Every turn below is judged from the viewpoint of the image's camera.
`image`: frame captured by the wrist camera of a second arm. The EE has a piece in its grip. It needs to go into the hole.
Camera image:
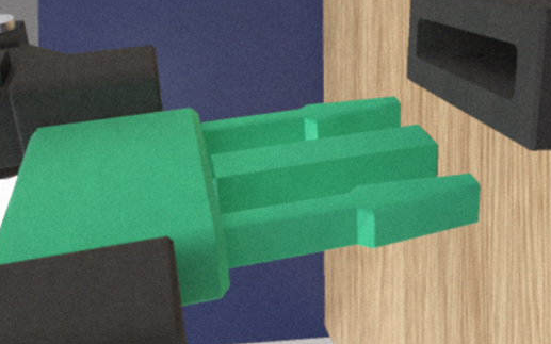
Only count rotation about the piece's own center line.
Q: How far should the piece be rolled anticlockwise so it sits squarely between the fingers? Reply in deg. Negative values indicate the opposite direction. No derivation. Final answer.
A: -6
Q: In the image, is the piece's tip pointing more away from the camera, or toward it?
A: away
